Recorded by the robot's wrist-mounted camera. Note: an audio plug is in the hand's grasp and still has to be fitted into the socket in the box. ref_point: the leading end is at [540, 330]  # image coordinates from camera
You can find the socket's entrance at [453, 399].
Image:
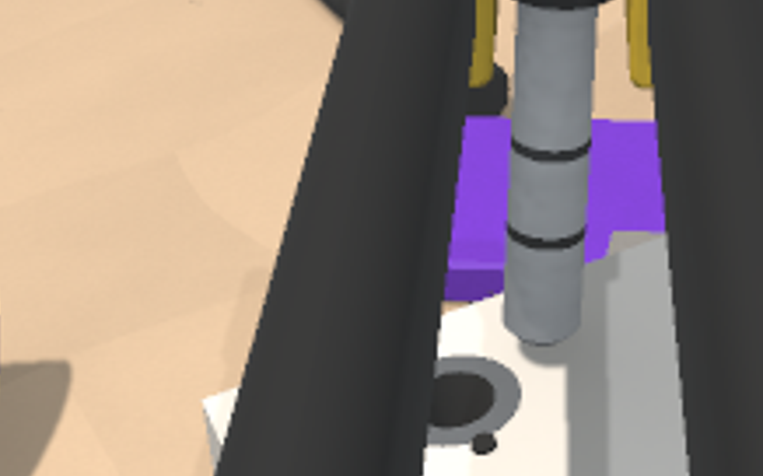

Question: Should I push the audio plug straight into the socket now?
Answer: No. Swing the audio plug's back end 8° left and 3° towards the camera, pivoting on its leading end. Move the audio plug 0.75 cm left and 0.46 cm towards the camera. Then push it straight in.
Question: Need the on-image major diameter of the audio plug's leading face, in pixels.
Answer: 55 px
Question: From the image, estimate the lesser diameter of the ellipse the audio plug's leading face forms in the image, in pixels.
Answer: 31 px
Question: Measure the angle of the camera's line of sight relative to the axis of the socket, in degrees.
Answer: 52°
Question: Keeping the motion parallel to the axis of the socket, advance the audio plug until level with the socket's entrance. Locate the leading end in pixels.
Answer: [543, 349]
